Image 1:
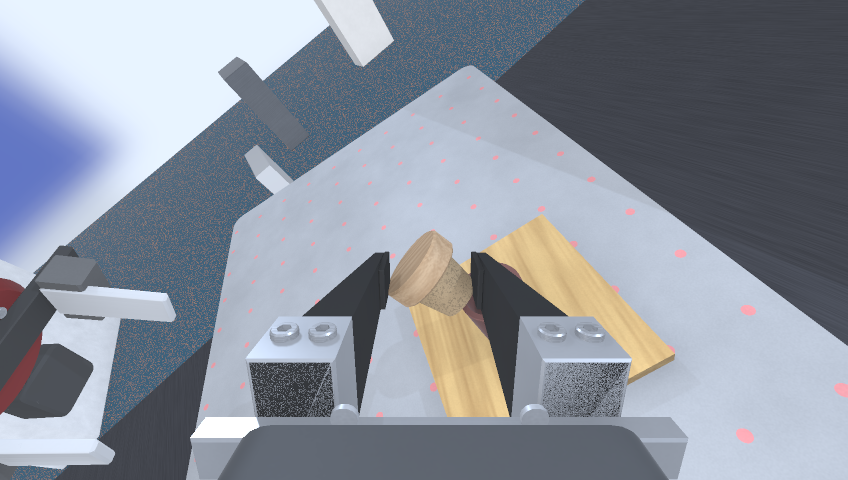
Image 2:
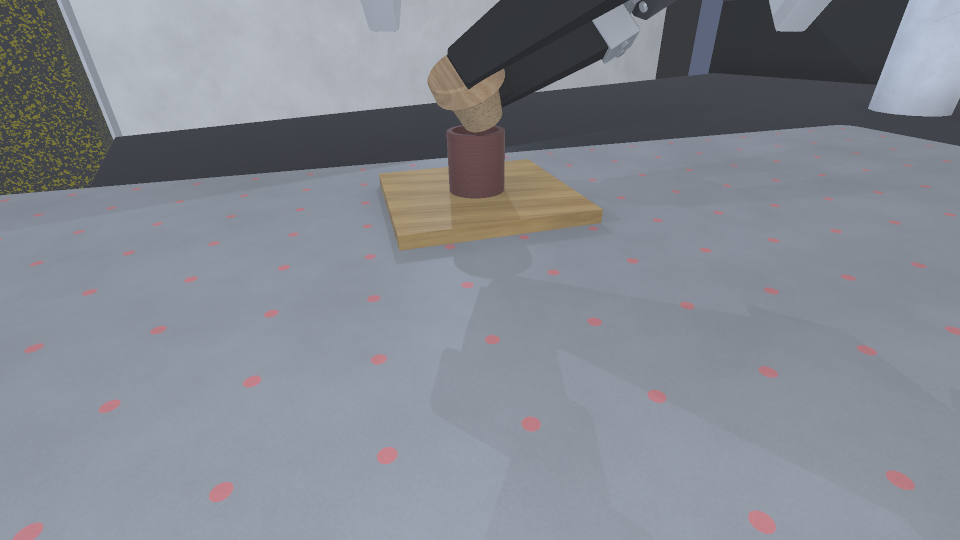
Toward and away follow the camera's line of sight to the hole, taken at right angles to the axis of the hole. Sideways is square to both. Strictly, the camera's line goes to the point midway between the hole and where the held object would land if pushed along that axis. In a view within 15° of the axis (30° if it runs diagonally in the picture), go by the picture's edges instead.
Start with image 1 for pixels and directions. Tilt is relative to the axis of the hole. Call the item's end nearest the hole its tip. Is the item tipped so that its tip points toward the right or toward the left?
Its tip points toward the right.
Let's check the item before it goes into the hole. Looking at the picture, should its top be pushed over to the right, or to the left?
Right
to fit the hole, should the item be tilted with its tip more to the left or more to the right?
left
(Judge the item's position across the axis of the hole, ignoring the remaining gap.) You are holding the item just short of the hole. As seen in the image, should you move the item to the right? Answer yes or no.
Yes
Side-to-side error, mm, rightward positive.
-12.7 mm
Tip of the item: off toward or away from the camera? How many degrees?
Toward, 28°
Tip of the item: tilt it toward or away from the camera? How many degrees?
Away, 28°
